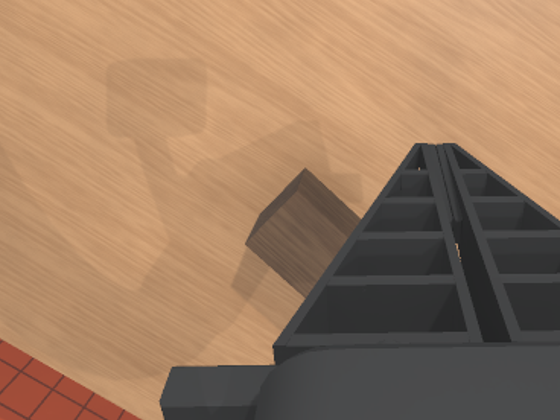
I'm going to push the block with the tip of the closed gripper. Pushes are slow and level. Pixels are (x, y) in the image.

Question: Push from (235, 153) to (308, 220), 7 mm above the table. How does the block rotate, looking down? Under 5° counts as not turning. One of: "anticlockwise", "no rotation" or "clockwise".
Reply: no rotation
